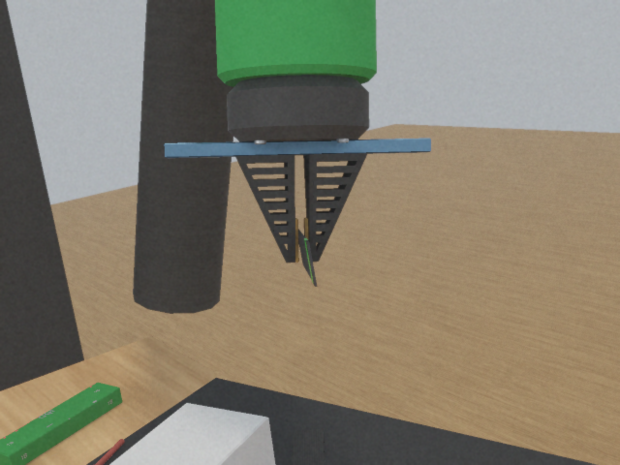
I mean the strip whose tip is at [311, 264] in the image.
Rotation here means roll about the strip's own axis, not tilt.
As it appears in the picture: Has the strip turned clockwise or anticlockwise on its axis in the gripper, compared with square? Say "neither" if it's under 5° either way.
Anticlockwise

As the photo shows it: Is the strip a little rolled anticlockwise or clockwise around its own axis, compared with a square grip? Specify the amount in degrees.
Anticlockwise, 9°
